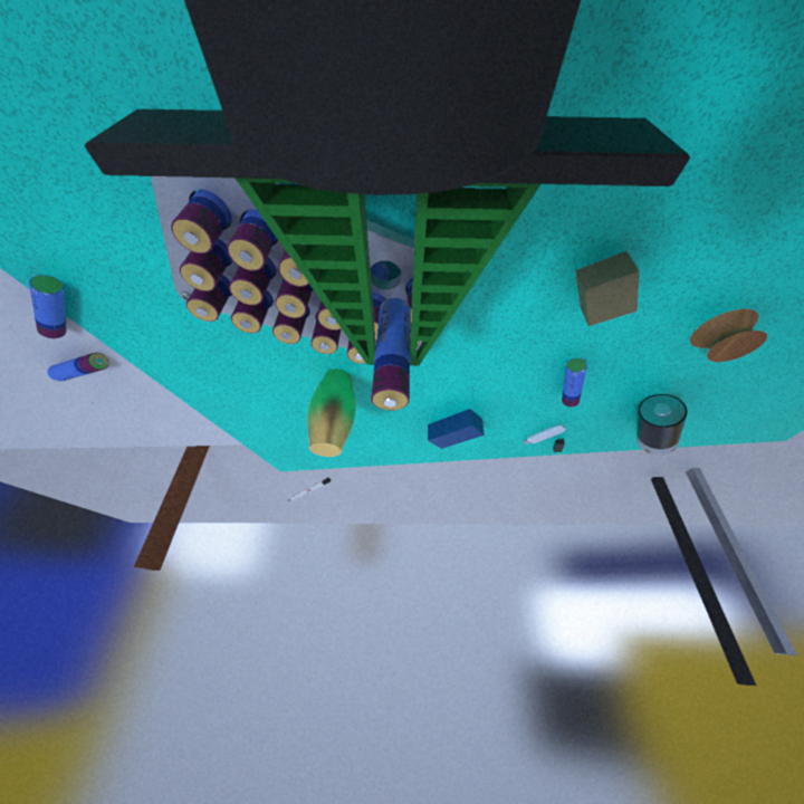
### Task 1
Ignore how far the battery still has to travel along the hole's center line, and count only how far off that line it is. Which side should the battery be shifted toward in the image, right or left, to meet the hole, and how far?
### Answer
Left, 5.8 mm
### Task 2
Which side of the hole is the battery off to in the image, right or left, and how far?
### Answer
Right, 5.8 mm
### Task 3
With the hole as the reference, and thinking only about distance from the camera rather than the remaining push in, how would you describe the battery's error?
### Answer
Further from the camera than the target
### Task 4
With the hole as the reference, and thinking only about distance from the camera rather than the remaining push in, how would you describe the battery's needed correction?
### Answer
Closer to the camera
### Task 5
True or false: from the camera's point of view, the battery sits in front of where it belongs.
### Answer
False
